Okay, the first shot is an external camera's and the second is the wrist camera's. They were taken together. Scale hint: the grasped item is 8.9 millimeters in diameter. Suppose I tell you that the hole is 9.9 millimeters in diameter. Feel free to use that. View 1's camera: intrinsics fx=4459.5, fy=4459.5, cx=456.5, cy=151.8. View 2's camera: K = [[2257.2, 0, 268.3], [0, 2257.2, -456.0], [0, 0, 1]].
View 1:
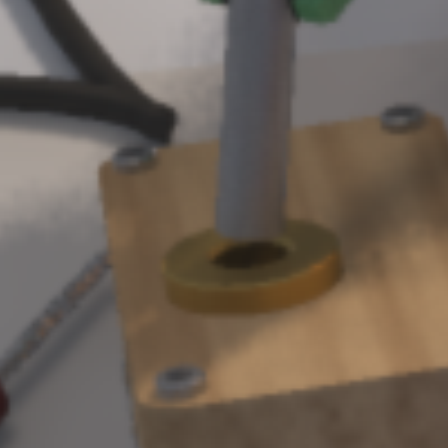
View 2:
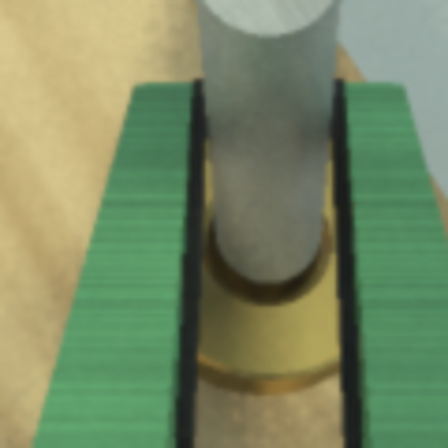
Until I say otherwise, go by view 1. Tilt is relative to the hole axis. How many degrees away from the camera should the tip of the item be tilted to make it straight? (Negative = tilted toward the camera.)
3°
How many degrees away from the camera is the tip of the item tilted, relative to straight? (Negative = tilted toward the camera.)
-3°
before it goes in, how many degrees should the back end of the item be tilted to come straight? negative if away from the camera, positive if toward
+3°
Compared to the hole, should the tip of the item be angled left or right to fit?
Right.
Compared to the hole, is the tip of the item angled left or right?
Left.
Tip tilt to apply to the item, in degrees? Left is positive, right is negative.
-11°
